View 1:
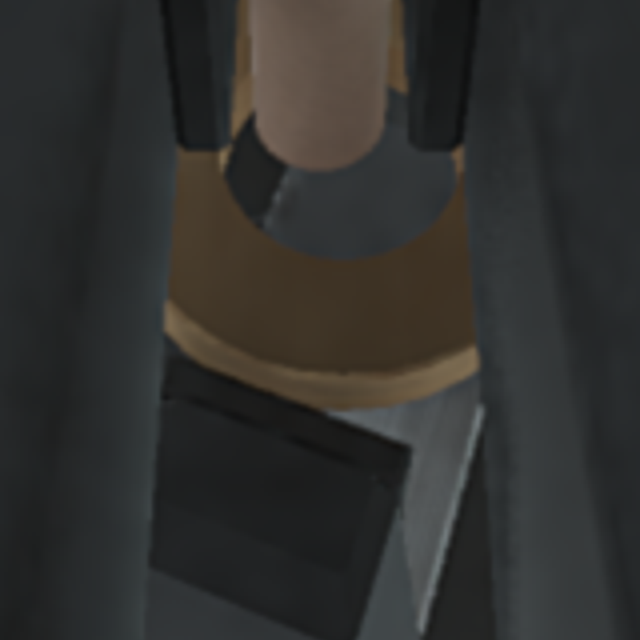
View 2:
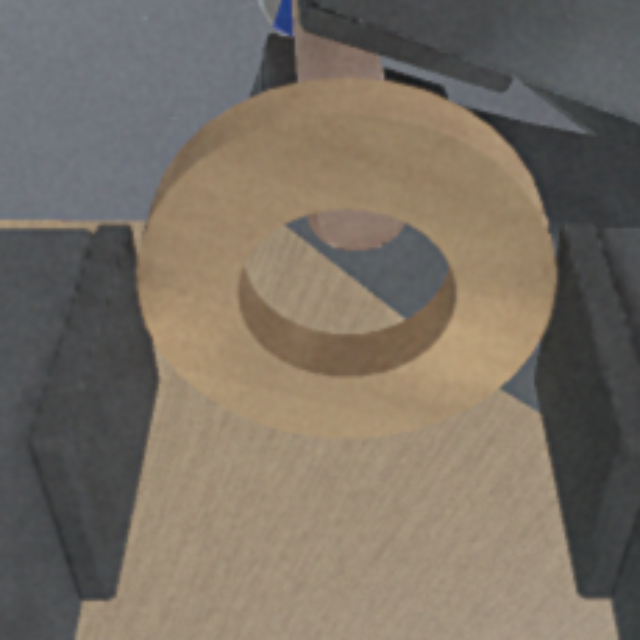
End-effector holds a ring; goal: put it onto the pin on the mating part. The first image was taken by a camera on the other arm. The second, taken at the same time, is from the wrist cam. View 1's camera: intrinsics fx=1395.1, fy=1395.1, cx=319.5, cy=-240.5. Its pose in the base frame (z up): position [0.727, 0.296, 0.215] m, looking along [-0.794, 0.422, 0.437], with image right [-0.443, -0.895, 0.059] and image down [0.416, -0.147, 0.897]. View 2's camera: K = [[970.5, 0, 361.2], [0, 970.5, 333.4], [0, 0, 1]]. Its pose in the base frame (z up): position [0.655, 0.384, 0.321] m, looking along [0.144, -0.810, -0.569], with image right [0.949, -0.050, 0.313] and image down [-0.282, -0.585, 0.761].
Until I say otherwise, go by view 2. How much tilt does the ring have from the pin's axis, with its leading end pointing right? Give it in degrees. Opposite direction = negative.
4

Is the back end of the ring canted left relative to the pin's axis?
Yes

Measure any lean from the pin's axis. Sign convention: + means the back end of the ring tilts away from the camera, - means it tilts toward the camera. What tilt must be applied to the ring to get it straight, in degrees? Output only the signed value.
+2

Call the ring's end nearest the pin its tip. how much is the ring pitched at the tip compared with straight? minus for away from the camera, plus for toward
-2°
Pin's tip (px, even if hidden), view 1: (320, 119)
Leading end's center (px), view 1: (341, 141)
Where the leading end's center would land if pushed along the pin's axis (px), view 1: (342, 109)
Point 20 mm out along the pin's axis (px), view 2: (386, 413)
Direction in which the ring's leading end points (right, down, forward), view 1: [0.00, -0.69, -0.72]
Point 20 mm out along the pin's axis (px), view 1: (320, 282)
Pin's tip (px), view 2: (359, 216)

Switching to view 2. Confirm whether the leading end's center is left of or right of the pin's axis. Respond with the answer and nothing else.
Left

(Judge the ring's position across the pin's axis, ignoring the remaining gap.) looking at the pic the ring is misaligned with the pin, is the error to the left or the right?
to the left
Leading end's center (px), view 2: (347, 257)
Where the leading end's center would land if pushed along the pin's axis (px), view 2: (343, 228)

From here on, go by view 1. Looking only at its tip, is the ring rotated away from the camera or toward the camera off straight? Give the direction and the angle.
Toward the camera, 5°

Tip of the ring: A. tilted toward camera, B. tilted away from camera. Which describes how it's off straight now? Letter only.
A
